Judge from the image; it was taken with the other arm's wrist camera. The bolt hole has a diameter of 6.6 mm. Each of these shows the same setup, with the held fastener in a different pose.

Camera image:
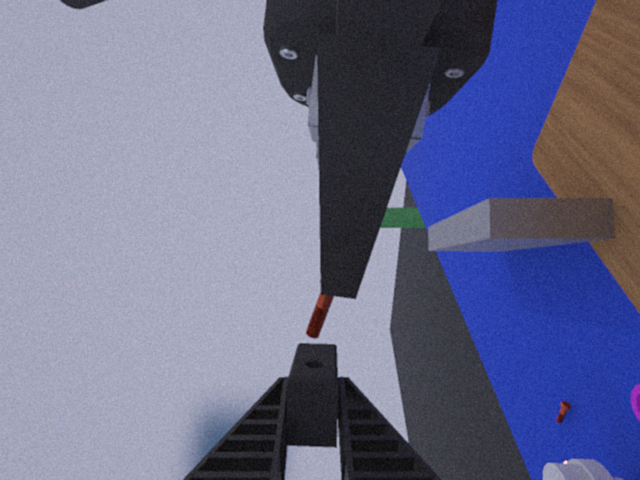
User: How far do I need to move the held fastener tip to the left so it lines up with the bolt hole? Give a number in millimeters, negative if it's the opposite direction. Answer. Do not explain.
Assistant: -1.2
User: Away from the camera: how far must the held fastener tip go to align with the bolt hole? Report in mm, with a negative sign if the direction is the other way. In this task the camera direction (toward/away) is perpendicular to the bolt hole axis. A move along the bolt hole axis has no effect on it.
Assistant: -3.5
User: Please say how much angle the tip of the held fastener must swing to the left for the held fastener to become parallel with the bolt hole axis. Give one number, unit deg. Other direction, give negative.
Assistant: -18
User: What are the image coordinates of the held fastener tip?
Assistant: [312, 334]
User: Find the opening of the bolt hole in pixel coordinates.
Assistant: [315, 363]

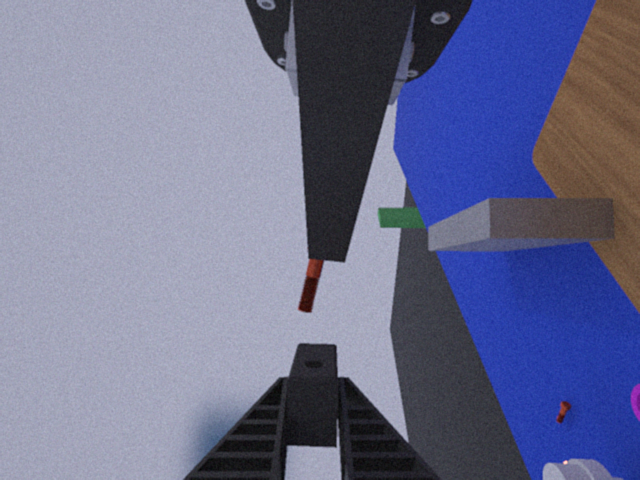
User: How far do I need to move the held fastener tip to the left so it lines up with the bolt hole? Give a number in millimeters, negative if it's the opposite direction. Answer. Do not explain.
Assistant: -3.7
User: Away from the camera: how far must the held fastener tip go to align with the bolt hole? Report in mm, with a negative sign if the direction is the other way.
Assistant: +4.9
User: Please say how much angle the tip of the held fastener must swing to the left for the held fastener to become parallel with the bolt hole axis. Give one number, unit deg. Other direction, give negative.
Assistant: -13
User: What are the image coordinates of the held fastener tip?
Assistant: [304, 310]
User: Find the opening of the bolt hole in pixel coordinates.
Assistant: [315, 363]

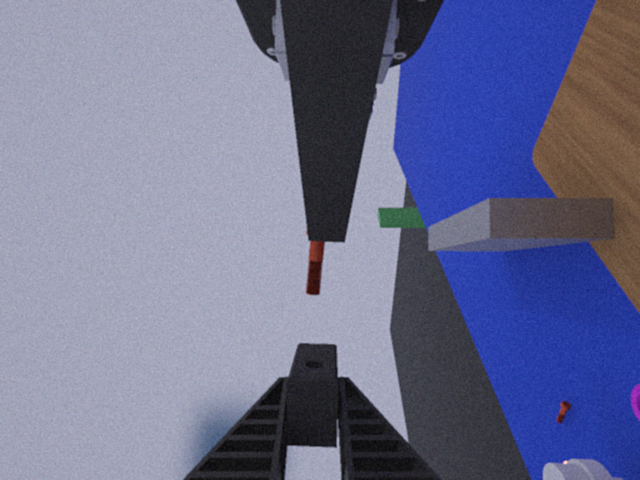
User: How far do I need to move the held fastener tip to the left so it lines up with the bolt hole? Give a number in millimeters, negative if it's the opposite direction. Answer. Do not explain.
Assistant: -1.1
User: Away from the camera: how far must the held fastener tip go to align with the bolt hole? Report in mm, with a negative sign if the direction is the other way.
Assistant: +0.6
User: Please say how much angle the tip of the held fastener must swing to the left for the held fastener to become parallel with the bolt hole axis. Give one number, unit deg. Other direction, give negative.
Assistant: -4
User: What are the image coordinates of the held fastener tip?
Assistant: [312, 293]
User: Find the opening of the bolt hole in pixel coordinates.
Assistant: [315, 363]

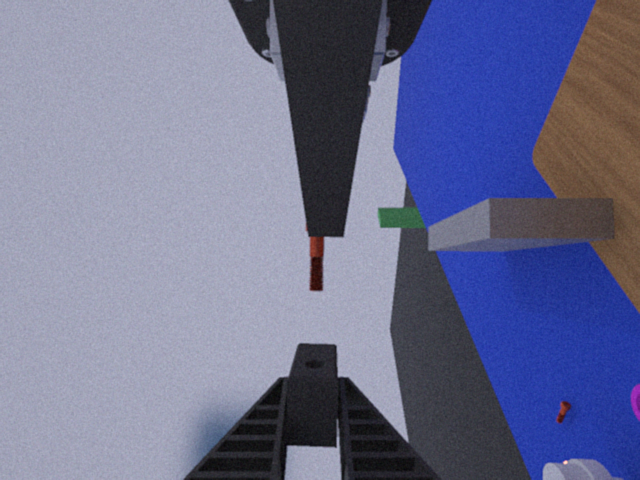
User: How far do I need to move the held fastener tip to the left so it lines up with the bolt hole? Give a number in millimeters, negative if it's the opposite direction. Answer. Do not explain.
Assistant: 0.0
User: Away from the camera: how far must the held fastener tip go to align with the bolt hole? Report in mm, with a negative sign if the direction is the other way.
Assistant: 0.0
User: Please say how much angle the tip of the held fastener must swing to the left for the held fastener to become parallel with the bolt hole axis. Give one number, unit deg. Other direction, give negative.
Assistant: 0
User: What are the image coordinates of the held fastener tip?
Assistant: [316, 290]
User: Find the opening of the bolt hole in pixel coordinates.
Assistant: [315, 363]

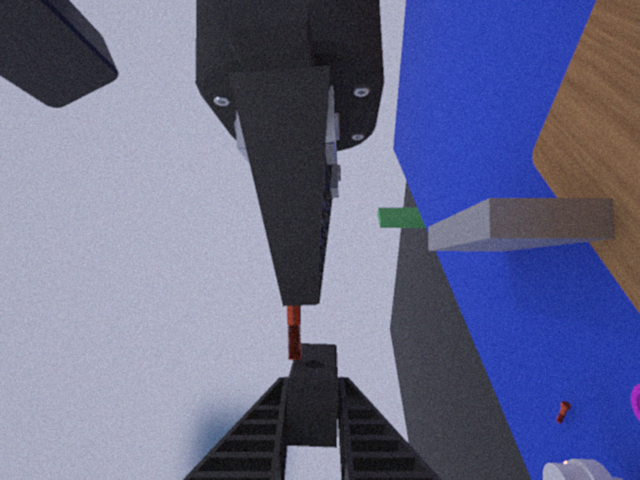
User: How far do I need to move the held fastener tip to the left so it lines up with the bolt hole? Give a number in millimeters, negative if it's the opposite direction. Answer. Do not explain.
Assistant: -6.8
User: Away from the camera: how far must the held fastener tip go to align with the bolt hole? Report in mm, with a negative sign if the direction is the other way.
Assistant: -1.0
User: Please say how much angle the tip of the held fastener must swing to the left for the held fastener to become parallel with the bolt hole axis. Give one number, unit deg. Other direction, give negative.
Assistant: +2
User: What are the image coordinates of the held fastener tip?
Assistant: [294, 358]
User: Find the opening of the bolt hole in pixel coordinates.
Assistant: [315, 363]

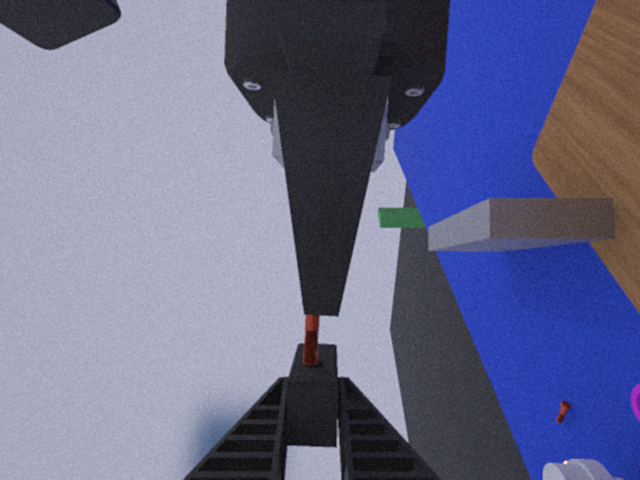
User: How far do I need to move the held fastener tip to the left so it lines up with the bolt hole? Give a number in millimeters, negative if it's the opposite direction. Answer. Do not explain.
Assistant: -1.7
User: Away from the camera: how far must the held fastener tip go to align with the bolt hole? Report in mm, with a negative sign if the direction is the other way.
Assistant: +0.2
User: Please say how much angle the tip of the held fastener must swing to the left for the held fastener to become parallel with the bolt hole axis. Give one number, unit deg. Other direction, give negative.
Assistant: -2
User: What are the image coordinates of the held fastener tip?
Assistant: [309, 363]
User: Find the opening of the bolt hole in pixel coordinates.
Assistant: [315, 363]

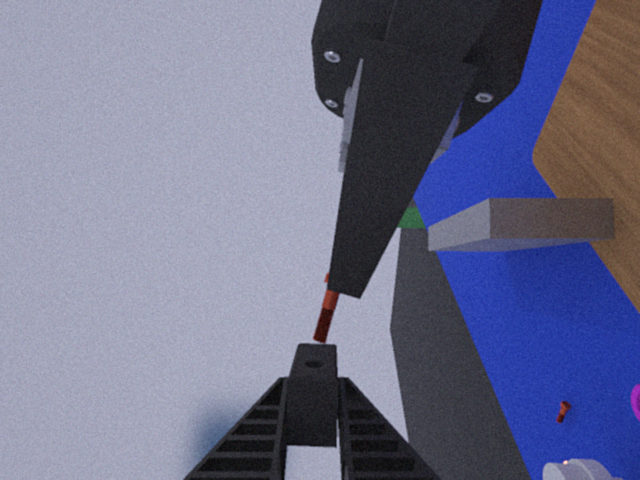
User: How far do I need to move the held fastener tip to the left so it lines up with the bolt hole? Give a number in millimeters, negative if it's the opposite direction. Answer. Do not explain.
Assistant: +1.2
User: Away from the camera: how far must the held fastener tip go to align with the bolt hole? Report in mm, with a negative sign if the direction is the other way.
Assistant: -0.3
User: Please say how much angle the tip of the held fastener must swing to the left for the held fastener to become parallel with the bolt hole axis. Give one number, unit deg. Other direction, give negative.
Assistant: -15
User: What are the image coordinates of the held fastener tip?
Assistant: [319, 340]
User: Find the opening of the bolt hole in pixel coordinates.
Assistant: [315, 363]
